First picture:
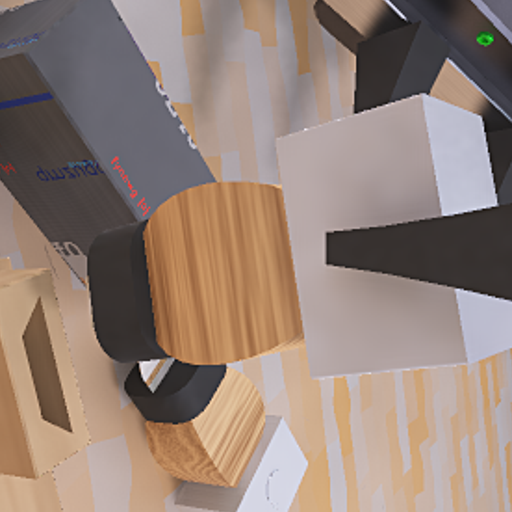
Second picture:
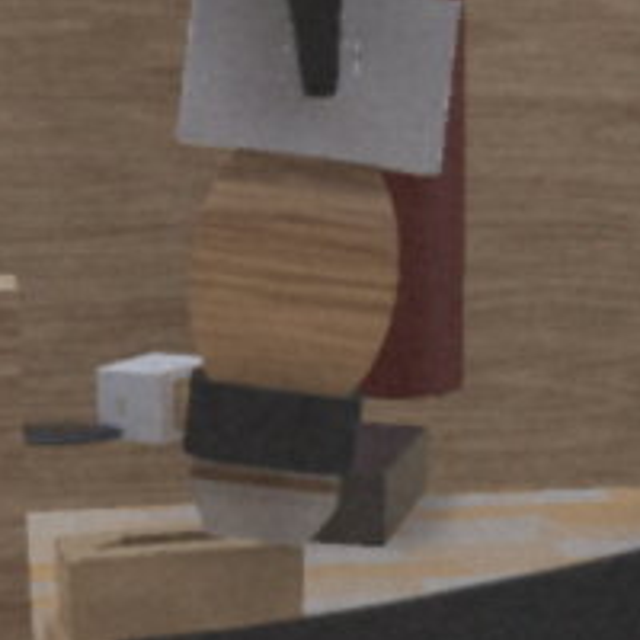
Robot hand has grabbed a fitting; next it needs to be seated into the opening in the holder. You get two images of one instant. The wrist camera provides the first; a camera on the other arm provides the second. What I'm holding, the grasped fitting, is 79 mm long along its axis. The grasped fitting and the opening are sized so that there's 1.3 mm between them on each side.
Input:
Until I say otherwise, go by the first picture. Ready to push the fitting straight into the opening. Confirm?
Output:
No. Swing the fitting's rear end 7 deg down in the image and 3 deg farther from the camera, pivoting on its tip. Turn it 15 deg counterclockwise, as seen from its rear end. Move the fitting 13.0 mm down in the image and 8.3 mm closer to the camera. Then push it straight in.
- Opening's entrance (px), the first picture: (44,371)
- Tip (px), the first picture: (92,303)
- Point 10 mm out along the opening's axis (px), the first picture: (83,374)
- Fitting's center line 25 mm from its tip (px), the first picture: (188,284)
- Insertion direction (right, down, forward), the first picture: [-0.86, 0.05, 0.50]
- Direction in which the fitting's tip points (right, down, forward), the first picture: [-0.83, 0.19, 0.53]
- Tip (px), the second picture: (256,539)
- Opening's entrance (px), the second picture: (177,537)
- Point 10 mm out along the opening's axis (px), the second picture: (176,472)
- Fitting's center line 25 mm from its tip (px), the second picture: (278,368)
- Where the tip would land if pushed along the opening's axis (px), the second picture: (256,554)
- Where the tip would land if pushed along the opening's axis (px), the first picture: (83,303)
